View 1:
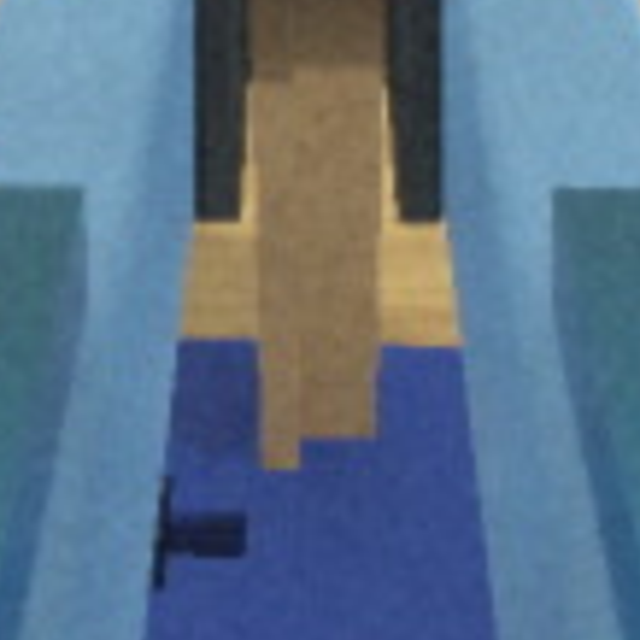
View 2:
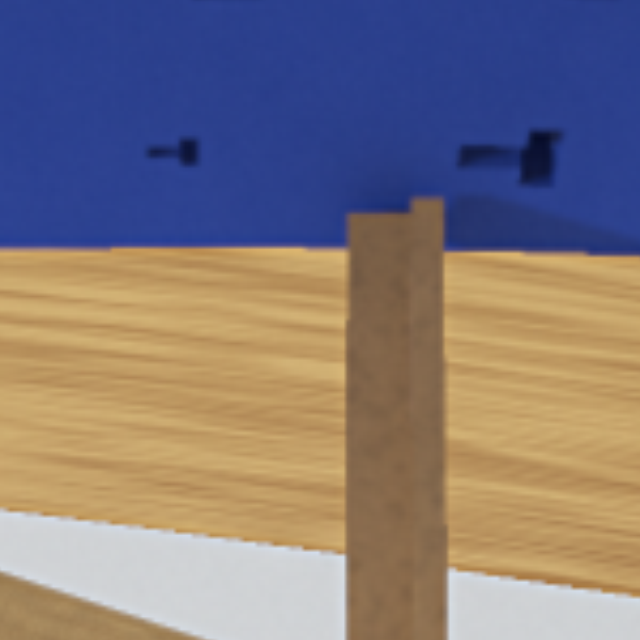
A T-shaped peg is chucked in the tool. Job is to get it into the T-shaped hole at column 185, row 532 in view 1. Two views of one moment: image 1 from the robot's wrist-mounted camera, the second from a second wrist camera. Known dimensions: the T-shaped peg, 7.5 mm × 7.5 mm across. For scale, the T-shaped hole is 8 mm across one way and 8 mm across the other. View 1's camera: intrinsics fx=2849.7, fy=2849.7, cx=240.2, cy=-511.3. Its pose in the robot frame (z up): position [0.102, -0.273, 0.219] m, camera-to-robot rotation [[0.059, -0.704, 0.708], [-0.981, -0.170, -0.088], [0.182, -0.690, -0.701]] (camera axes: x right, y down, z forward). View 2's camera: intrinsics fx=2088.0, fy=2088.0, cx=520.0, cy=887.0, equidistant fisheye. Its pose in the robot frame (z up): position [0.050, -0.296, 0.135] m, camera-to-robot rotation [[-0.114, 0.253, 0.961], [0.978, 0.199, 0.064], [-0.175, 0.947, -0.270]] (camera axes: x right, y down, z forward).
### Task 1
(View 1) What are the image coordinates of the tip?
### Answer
(319, 419)
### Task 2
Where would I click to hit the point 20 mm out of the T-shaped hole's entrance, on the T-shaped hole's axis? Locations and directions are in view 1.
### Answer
(171, 383)
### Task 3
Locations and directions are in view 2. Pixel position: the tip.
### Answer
(394, 220)
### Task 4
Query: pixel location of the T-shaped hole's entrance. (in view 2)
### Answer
(509, 157)
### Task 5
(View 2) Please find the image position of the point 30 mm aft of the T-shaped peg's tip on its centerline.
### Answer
(395, 566)
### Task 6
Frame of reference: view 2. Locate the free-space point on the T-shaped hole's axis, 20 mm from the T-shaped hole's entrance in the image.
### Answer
(518, 379)
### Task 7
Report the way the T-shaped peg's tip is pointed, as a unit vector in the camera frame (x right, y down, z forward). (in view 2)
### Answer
[-0.02, -0.98, 0.20]
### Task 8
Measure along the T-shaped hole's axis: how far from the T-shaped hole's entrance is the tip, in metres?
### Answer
0.001 m
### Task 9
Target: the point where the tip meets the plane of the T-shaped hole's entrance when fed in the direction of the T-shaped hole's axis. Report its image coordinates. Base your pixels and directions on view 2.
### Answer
(394, 208)
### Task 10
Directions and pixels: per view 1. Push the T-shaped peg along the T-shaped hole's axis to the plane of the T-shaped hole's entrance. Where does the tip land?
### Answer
(319, 428)
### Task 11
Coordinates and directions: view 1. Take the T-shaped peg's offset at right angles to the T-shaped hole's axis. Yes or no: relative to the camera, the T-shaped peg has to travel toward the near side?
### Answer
Yes
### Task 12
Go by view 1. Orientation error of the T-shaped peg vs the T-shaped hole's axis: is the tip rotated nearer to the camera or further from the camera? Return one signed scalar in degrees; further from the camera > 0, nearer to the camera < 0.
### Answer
-3.0
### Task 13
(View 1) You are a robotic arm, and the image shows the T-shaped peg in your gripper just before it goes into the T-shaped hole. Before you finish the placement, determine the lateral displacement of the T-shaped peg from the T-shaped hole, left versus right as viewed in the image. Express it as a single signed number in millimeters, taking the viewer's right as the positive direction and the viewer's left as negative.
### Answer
+9 mm
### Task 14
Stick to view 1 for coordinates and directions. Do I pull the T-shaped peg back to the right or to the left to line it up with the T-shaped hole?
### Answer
left
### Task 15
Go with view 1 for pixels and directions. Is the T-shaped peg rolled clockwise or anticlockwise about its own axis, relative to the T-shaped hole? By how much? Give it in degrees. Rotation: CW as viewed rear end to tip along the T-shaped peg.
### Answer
Anticlockwise, 2.4°
